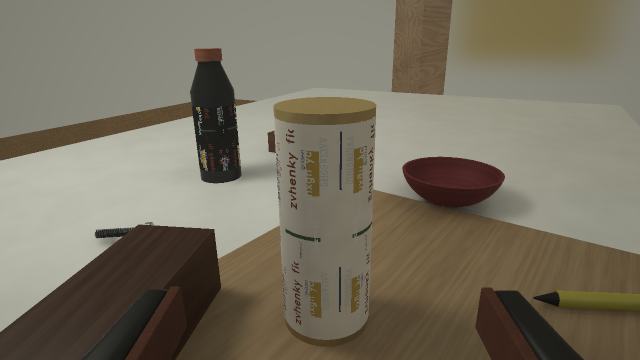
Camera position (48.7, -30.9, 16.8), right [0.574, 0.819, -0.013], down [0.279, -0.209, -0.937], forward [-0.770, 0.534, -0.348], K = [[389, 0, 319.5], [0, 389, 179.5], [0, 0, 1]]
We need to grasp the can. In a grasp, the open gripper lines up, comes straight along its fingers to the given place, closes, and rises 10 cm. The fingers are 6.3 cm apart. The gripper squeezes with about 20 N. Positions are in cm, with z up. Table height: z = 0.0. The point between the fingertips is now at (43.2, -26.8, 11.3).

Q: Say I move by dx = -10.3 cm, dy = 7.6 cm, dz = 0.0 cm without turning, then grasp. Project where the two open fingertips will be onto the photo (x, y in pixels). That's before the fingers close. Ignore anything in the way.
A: (270, 146) and (390, 146)

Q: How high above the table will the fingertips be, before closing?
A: 11.3 cm

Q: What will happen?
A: It's held firmly, and lifts cleanly.

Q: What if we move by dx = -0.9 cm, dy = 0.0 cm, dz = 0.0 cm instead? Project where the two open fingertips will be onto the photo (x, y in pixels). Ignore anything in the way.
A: (173, 286) and (443, 286)

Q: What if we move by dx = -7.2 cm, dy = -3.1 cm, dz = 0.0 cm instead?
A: (19, 222) and (215, 222)
